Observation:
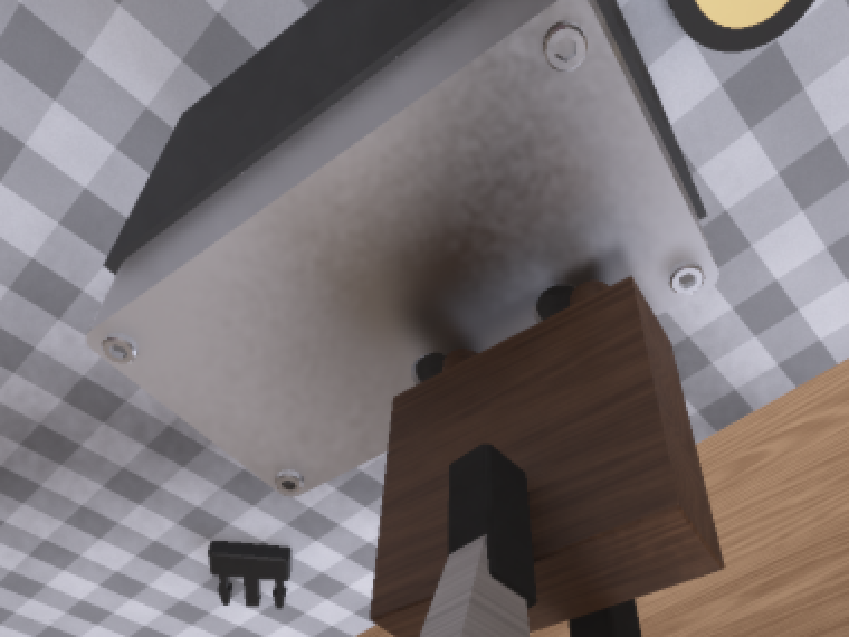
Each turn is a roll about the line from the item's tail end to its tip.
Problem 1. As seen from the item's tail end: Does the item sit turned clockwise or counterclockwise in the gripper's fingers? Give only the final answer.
clockwise

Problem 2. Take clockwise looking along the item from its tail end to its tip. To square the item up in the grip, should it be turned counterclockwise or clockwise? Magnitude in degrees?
counterclockwise, 8°
